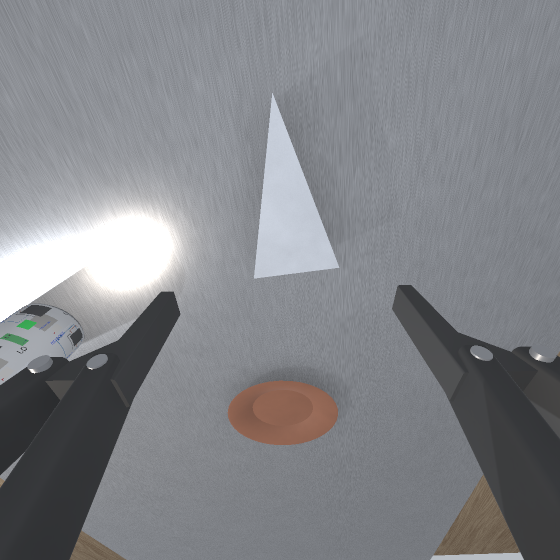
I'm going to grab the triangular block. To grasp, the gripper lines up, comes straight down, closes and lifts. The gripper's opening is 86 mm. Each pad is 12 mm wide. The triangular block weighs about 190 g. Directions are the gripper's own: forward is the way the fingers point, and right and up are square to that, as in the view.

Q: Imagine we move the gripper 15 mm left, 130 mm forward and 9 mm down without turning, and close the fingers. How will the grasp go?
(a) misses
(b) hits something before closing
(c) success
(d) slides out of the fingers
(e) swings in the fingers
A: b
